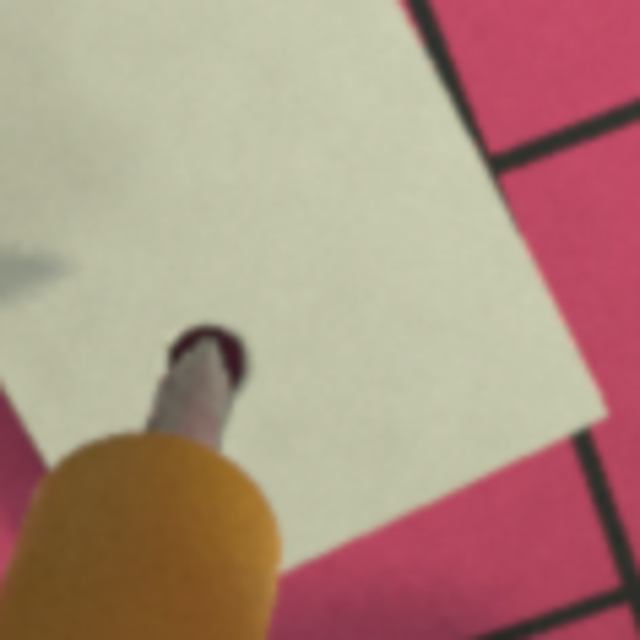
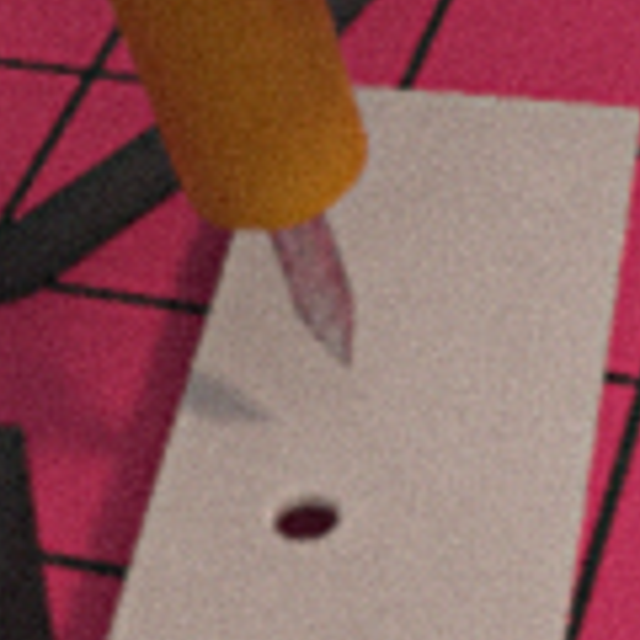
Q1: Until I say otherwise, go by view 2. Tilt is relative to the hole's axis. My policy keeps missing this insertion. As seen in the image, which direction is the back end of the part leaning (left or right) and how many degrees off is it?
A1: Left, 11 degrees

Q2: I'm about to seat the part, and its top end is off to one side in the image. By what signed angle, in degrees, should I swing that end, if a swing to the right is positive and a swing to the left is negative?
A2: 11°

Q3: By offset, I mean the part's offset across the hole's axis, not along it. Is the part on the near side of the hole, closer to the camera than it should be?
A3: No

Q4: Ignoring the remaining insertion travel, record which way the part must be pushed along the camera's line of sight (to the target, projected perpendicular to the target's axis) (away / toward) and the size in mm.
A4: Toward, 3.3 mm

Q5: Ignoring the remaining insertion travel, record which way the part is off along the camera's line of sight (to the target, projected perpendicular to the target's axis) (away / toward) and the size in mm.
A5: Away, 3.3 mm

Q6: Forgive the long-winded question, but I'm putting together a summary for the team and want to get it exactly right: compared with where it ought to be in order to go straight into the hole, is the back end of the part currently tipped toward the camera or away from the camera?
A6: Toward

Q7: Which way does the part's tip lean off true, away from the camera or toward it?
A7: Away

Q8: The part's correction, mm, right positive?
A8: -3.8 mm

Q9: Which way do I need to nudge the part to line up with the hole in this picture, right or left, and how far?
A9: Left, 3.8 mm
